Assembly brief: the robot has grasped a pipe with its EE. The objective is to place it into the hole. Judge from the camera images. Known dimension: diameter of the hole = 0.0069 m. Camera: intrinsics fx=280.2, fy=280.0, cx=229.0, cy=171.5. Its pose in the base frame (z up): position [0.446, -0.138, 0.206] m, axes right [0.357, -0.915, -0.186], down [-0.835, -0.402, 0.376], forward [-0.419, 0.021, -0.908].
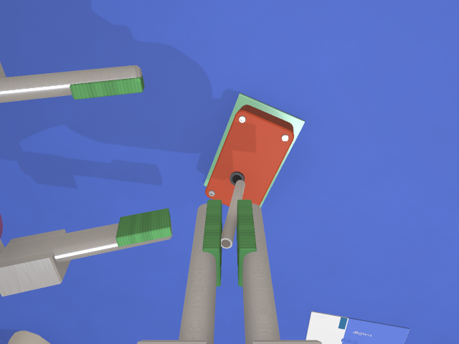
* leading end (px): (240,184)
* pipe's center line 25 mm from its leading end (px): (236,201)
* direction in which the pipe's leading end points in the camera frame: [0.14, -0.40, 0.90]
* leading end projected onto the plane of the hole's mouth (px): (240,183)
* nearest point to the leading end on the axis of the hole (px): (236,179)
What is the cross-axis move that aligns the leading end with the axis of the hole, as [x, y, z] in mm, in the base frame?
[2.1, 3.7, 0.0]
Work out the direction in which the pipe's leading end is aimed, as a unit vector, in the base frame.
[0.01, 0.05, -1.00]
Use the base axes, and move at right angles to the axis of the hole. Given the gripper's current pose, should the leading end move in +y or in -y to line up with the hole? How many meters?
0.0037 m +y
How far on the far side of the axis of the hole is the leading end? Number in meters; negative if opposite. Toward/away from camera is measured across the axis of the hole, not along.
0.0023
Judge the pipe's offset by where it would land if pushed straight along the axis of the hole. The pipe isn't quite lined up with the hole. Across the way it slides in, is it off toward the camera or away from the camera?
away
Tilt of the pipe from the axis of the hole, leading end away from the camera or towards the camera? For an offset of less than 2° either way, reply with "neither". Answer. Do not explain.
neither
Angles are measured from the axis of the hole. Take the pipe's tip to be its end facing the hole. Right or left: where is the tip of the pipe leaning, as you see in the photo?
left
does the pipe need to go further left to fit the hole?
yes
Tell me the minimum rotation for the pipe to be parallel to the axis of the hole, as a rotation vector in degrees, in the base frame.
[-3, 1, 0]
